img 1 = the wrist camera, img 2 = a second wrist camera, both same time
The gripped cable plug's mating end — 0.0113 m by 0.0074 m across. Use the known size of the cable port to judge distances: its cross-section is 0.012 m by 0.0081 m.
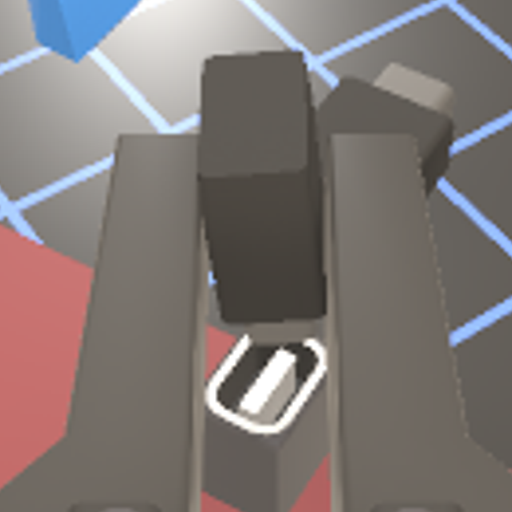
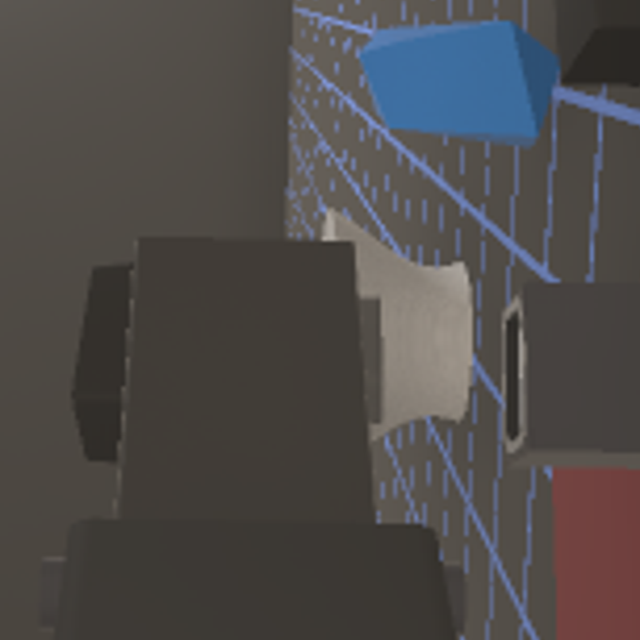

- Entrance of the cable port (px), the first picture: (267, 377)
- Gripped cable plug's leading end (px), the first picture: (281, 304)
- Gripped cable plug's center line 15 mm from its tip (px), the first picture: (266, 204)
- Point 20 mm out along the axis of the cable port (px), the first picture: (267, 262)
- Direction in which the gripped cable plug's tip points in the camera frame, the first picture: [0.10, 0.72, 0.69]
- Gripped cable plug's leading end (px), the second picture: (381, 359)
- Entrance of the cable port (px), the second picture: (513, 376)
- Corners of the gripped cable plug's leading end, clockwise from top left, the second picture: (380, 288), (381, 340), (382, 431), (381, 379)
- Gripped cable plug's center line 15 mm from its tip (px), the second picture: (221, 360)
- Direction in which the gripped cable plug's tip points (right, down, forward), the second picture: [1.00, -0.01, -0.09]
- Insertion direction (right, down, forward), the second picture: [1.00, 0.02, 0.02]
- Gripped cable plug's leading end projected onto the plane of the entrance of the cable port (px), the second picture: (515, 361)
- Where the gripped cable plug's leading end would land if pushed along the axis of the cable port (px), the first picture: (280, 372)

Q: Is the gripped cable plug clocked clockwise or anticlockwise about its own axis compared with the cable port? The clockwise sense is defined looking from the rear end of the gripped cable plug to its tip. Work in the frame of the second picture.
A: Anticlockwise

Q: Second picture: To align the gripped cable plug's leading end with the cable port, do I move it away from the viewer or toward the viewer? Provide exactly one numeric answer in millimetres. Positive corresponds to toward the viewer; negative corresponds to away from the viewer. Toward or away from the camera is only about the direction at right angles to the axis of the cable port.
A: -1

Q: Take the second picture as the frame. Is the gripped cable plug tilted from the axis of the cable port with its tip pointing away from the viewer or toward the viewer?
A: Toward

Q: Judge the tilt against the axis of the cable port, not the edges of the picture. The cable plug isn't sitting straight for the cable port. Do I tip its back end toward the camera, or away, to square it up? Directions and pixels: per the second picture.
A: Toward

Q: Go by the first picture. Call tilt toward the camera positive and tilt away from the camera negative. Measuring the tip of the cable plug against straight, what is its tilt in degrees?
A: +3°

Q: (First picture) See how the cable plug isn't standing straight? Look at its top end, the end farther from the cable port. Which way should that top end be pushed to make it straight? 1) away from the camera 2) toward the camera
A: 2
